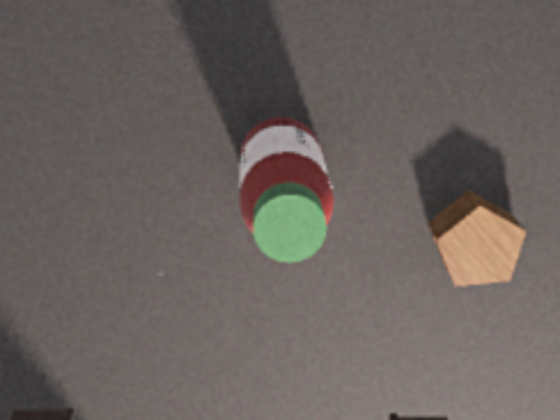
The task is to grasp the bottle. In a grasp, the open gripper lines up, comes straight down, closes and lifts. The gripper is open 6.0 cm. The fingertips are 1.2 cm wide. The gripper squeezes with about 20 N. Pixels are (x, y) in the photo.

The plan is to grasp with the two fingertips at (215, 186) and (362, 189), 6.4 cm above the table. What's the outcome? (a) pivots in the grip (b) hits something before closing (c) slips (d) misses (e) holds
e
